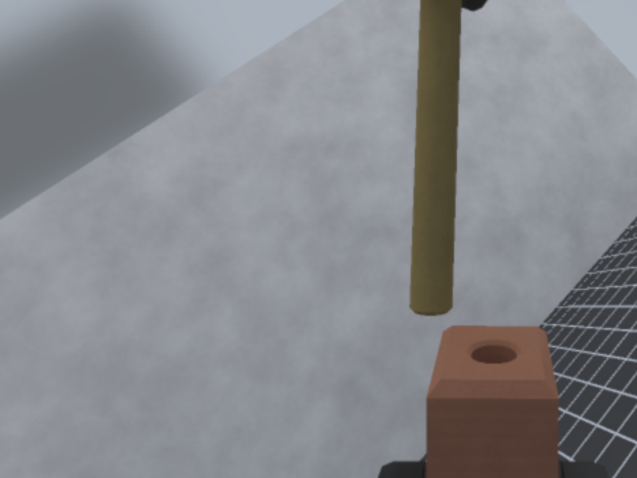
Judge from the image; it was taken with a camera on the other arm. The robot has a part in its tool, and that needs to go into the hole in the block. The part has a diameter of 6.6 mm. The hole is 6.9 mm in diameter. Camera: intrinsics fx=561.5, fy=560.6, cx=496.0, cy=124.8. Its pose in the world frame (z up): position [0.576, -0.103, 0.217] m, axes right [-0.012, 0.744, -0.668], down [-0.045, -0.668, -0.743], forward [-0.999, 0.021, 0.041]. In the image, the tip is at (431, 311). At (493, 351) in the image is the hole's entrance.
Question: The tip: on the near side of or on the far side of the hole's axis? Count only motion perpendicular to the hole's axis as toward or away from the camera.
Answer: Far side

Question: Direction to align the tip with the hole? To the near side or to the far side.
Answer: Near side

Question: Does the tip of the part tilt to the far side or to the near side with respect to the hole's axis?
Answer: Near side

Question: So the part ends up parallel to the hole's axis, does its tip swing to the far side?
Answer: Yes

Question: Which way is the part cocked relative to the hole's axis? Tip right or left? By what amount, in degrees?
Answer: 2° left

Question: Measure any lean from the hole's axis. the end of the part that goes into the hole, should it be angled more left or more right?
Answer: right

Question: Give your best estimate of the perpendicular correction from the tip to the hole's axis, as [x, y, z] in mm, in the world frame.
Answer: [3.4, 7.0, -6.8]

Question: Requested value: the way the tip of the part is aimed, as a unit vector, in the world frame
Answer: [0.02, -0.69, -0.73]

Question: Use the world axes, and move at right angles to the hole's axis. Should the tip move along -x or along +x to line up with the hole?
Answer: +x

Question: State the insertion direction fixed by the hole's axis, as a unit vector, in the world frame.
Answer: [-0.09, -0.67, -0.74]
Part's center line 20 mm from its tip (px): (435, 181)
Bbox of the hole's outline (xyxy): [470, 341, 516, 361]
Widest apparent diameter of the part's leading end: 35 px
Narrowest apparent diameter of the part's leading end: 9 px
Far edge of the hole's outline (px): (492, 341)
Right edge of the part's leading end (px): (448, 311)
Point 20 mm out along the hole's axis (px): (494, 217)
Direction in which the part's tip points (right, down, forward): [-0.03, 1.00, -0.07]
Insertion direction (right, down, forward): [0.00, 1.00, 0.04]
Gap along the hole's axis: 5 mm
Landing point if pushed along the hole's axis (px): (431, 340)
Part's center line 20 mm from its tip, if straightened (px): (430, 182)
